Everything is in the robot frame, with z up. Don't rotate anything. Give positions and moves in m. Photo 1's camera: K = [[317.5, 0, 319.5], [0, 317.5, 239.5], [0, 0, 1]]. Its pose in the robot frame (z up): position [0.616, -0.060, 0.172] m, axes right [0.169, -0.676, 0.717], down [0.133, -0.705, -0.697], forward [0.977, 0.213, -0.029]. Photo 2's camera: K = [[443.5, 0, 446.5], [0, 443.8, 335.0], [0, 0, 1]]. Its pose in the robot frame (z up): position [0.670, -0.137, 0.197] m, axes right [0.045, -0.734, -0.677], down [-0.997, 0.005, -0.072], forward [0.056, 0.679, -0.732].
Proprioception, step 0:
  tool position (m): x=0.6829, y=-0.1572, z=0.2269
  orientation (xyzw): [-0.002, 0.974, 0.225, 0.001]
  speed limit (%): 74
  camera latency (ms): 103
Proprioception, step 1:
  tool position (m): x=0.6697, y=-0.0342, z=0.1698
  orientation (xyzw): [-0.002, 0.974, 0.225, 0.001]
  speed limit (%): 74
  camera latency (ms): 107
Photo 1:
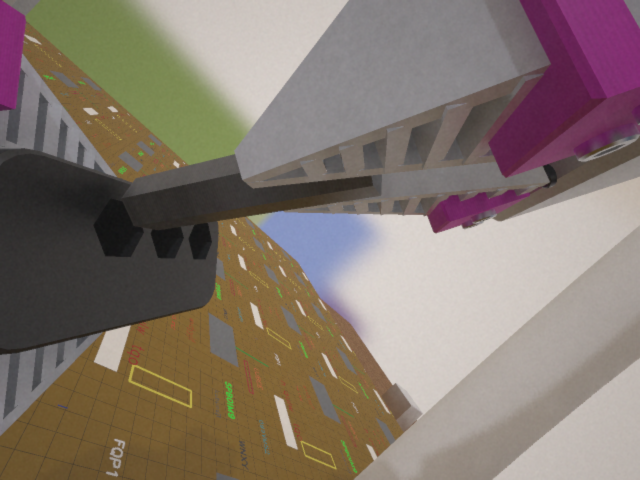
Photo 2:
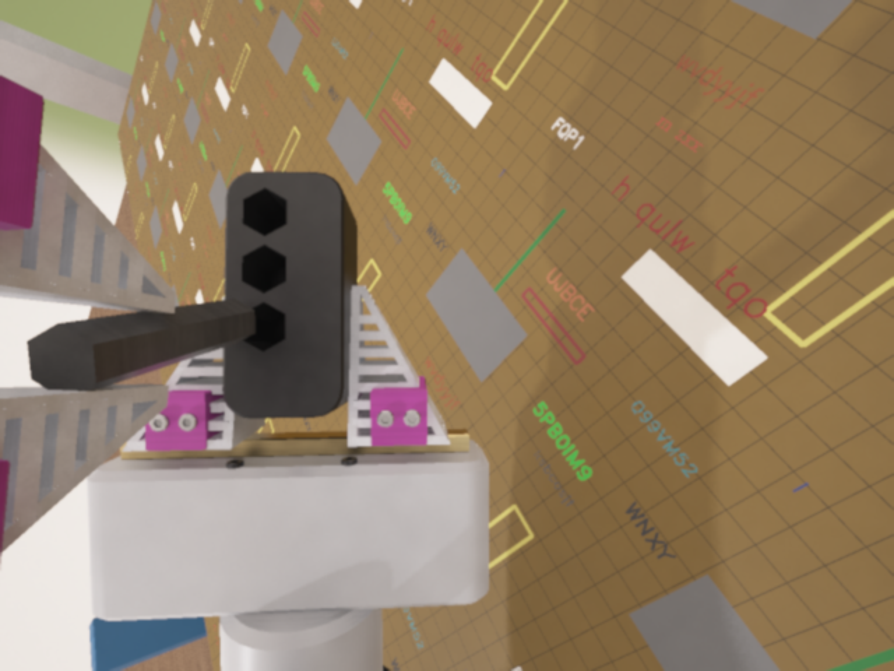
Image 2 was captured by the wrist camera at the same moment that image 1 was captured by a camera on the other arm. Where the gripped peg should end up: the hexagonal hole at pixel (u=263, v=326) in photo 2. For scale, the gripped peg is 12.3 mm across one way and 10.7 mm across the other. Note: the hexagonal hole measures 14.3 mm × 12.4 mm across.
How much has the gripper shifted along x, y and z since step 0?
x=-0.0132, y=0.1230, z=-0.0571
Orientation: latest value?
[-0.002, 0.974, 0.225, 0.001]
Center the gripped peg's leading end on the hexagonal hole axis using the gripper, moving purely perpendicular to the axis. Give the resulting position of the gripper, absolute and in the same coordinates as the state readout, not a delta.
x=0.6688, y=-0.0382, z=0.1656
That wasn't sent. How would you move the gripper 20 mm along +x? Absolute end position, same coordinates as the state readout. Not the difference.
x=0.6897, y=-0.0342, z=0.1698
